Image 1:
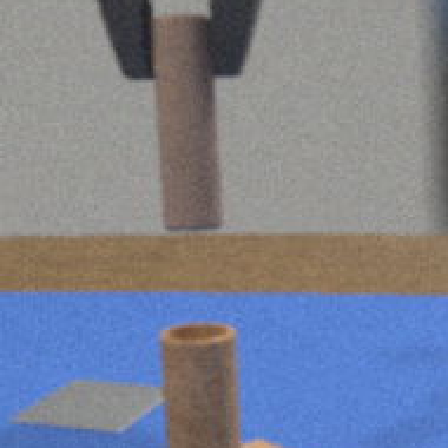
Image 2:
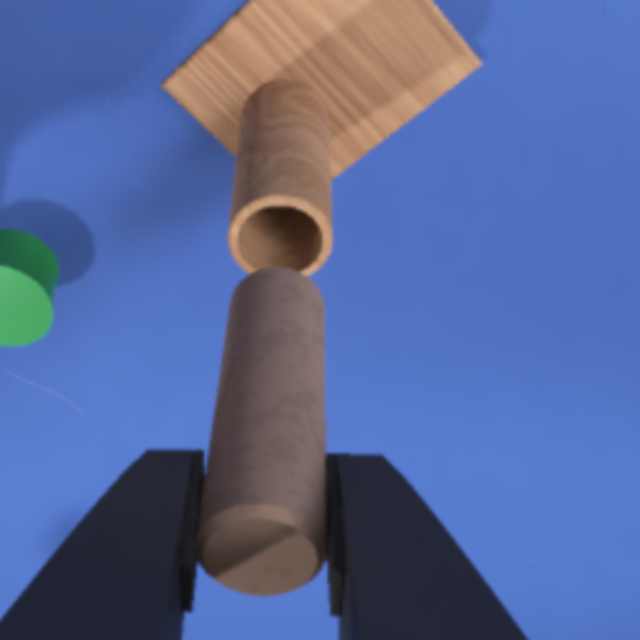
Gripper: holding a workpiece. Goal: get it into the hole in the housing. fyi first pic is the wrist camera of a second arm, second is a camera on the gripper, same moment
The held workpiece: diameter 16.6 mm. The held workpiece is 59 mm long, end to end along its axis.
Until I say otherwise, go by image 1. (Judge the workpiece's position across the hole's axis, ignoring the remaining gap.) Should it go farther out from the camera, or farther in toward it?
Farther in toward the camera, 6.2 mm.
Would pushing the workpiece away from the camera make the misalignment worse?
Yes
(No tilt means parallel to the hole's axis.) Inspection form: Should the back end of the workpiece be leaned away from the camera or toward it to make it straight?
The back end should be leaned 7.2° toward the camera.
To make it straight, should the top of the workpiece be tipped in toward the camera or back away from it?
It should be tipped 7.2 degrees in toward the camera.
